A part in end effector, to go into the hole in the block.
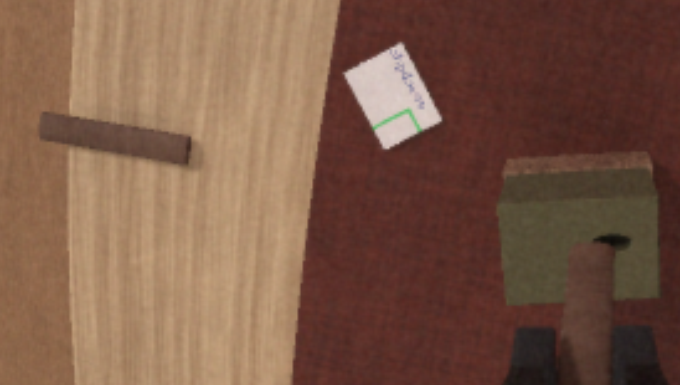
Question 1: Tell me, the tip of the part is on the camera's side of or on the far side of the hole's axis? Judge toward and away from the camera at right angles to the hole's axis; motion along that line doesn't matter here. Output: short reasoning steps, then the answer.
Tip at [592, 250], hole at [611, 244]
Gap along the axis ≈ 36.8 mm
Pushed straight in, it lands at [590, 212]
Its miss has a component of 33.8 px towards the camera
Scale that way ≈ 3.17 px/mm
Offset = 33.8 / 3.17 = 10.7 mm
=> camera's side
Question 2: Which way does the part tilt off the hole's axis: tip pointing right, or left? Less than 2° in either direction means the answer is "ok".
right
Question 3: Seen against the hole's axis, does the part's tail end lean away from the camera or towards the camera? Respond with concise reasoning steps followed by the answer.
If it were straight, the part would be seen about 18° from end-on
It's seen about 30° from end-on
Its tail end leans 30 - 18 = 12° away from the camera, so its tip points towards the camera
=> away
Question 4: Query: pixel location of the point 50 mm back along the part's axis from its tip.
[585, 365]
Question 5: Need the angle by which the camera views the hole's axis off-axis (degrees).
18°
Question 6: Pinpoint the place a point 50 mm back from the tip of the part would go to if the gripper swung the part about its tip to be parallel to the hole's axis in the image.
[596, 324]
